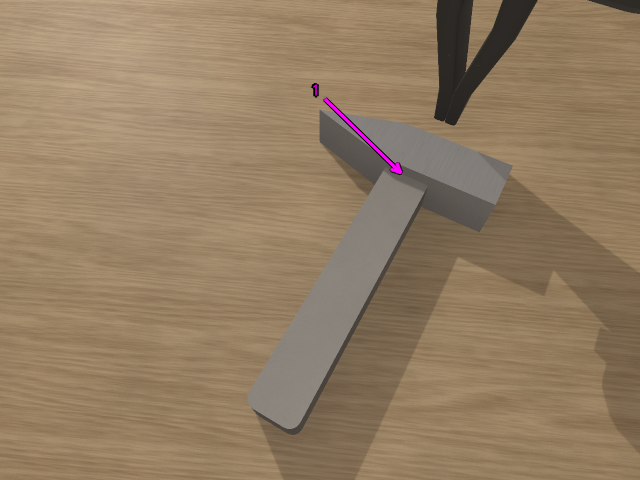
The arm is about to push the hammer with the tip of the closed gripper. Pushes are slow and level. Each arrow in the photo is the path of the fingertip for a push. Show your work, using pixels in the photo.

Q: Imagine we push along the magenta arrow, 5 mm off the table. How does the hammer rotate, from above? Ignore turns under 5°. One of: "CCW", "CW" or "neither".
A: Center of mass: [415, 177]
Path: [325, 99] to [400, 172]
Looking along the push, its line passes 1 mm left of the center of mass.
The fingertip meets that side 49° from head-on, so it slides along it, and the force ends up right of the center of mass.
That turns it counterclockwise.
Answer: CCW
